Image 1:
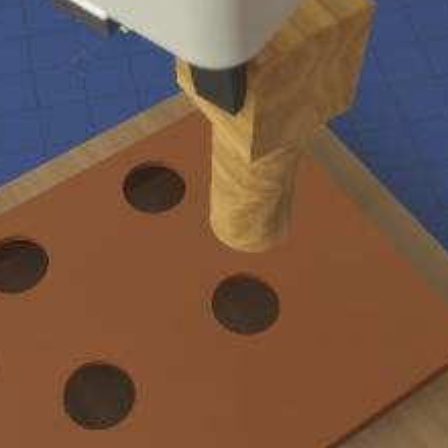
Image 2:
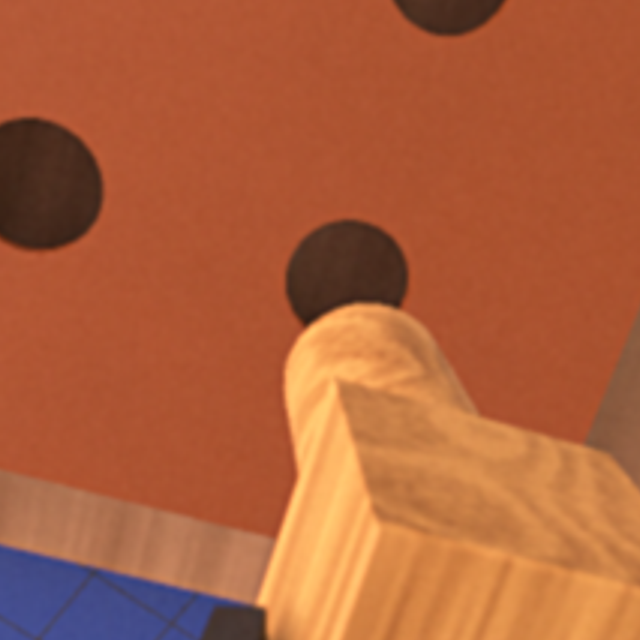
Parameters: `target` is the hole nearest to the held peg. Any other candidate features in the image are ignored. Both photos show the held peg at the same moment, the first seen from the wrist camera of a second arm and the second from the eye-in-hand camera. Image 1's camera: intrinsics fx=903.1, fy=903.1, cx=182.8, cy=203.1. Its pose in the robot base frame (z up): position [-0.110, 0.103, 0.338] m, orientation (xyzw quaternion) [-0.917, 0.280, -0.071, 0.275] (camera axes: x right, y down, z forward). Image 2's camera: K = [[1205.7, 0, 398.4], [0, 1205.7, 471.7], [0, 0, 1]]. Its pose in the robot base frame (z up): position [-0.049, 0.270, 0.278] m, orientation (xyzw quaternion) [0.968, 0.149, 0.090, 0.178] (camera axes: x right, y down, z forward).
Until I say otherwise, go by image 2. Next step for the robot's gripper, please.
Shift the held peg 3 mm to the right and 1 mm toward the top of the picture. Then slide it straight in.
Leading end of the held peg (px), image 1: x=250, y=217
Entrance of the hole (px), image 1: x=246, y=303
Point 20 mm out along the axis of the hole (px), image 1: x=248, y=277
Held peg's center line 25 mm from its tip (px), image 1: x=255, y=171
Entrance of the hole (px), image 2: x=348, y=283
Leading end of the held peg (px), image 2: x=365, y=383
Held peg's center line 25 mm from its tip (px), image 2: x=386, y=439
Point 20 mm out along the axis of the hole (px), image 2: x=357, y=306
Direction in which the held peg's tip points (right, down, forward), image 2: [-0.14, -0.38, 0.92]
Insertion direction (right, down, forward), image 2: [-0.12, -0.37, 0.92]
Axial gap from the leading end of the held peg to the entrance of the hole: 65 mm
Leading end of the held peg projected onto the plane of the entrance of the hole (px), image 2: x=335, y=287
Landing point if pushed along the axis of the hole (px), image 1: x=243, y=309
